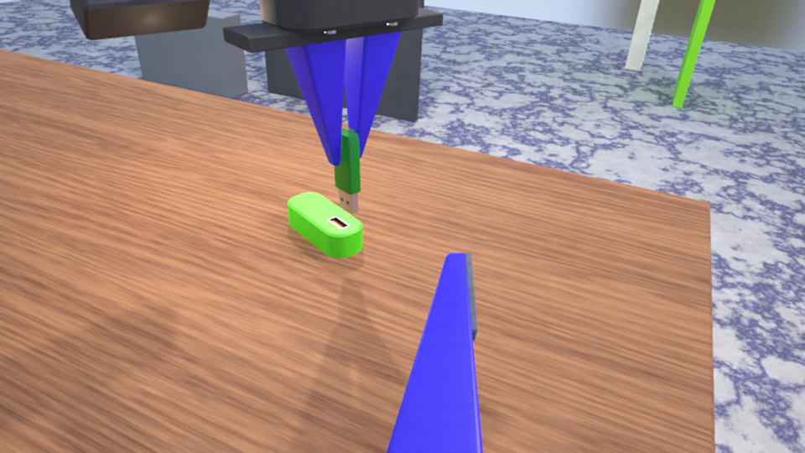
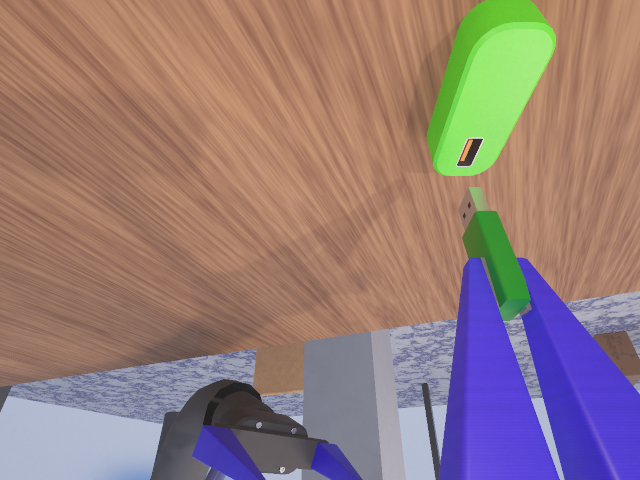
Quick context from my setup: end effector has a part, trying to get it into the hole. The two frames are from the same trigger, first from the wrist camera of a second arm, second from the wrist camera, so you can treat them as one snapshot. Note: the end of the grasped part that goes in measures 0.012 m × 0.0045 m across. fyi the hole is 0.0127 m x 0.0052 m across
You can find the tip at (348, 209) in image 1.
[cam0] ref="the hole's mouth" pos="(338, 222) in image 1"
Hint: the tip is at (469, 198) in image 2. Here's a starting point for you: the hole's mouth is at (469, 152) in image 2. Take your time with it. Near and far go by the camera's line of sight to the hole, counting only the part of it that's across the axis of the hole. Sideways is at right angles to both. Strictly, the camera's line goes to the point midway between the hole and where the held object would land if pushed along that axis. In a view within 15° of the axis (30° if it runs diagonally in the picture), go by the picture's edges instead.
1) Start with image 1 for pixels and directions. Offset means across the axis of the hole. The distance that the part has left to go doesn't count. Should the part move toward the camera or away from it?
away
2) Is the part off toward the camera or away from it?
toward
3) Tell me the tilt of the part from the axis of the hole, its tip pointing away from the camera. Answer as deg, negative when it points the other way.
-3
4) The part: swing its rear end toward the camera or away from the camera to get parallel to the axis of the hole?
toward
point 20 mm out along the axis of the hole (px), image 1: (337, 191)
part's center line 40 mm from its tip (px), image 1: (345, 139)
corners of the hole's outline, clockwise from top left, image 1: (328, 219), (336, 216), (349, 225), (341, 228)
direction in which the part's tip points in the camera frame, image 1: [-0.01, 0.88, 0.47]
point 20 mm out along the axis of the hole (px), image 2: (483, 195)
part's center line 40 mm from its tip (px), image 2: (505, 299)
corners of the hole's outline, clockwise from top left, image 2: (468, 138), (483, 138), (470, 165), (456, 165)
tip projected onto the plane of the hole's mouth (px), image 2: (461, 172)
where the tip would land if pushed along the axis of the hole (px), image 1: (349, 229)
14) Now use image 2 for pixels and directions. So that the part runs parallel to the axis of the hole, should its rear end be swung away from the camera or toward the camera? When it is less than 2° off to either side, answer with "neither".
away
